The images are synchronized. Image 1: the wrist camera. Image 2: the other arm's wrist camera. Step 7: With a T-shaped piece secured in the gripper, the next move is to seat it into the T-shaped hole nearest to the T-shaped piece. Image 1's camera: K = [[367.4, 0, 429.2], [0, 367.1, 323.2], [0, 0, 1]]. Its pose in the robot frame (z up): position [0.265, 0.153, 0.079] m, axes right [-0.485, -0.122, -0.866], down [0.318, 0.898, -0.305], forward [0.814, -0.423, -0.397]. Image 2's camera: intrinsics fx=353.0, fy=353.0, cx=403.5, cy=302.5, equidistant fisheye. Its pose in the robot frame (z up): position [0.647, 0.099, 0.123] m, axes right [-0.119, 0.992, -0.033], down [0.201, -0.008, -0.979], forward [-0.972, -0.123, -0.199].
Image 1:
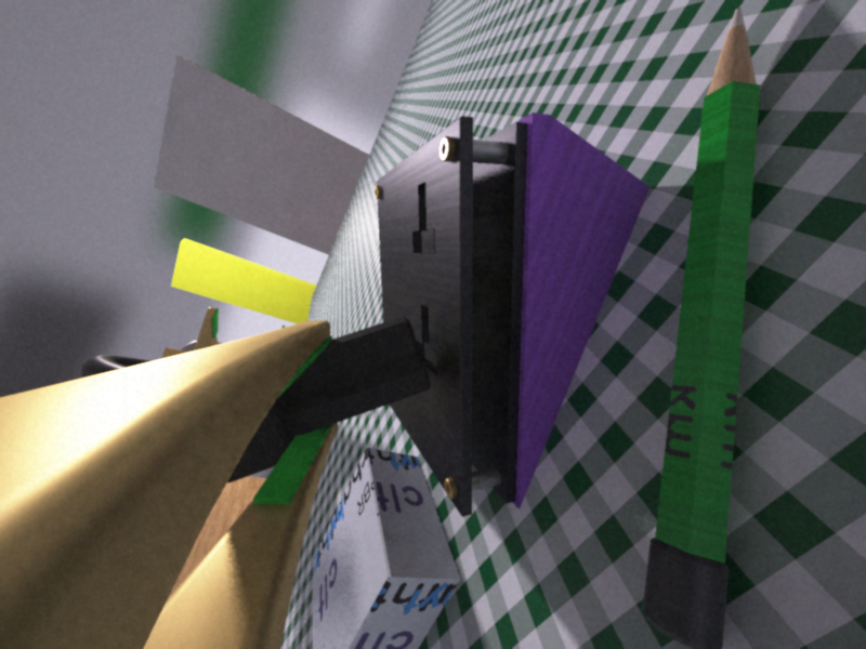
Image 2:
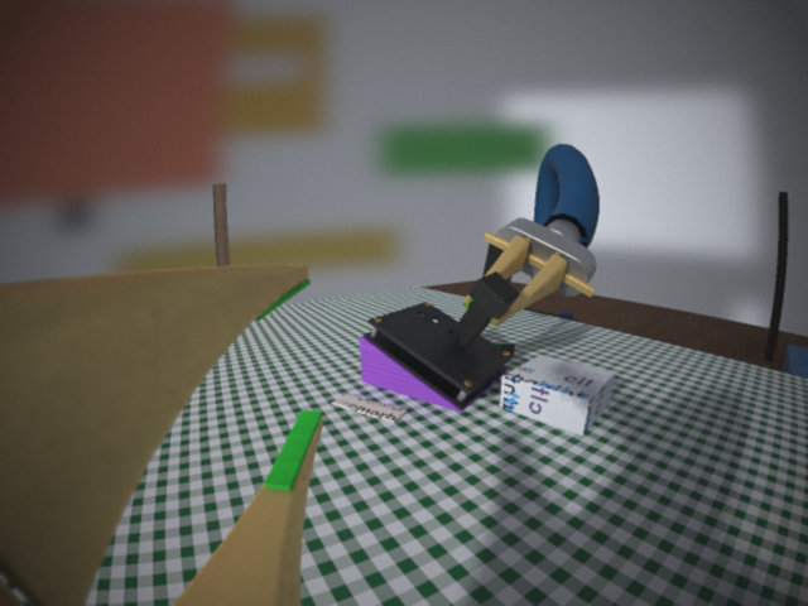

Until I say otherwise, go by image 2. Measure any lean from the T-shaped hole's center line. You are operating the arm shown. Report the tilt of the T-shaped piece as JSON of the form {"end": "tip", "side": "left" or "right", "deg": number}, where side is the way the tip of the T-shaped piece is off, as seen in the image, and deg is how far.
{"end": "tip", "side": "left", "deg": 11}
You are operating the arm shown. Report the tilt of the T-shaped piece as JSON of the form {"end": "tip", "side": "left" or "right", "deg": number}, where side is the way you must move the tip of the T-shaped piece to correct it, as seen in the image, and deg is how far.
{"end": "tip", "side": "right", "deg": 11}
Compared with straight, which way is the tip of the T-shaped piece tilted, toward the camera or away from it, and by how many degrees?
Away from the camera, 14°
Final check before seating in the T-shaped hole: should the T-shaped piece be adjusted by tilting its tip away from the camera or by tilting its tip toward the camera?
It should be adjusted by tilting its tip 14° toward the camera.
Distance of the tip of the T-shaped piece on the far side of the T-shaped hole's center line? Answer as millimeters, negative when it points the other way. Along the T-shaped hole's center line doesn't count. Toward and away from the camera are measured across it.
+3
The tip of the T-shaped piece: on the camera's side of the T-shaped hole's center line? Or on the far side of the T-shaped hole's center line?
far side
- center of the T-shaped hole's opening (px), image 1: (425, 337)
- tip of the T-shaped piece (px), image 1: (417, 346)
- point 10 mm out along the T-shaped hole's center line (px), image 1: (393, 340)
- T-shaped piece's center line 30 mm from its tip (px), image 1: (319, 380)
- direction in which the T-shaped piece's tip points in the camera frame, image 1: [0.94, -0.31, 0.12]
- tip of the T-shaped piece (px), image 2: (464, 333)
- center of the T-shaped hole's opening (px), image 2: (458, 337)
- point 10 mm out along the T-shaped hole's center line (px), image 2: (463, 327)
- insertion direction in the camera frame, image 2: [-0.28, 0.86, 0.42]
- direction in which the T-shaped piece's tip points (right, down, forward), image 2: [-0.37, 0.66, 0.65]
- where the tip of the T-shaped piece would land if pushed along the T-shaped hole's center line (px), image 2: (462, 337)
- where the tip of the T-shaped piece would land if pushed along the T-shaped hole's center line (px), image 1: (429, 345)
